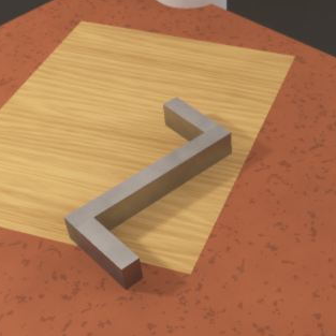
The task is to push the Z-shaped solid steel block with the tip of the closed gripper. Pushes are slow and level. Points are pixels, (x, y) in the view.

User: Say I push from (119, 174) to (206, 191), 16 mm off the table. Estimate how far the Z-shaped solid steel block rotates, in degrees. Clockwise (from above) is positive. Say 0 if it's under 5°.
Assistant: -21
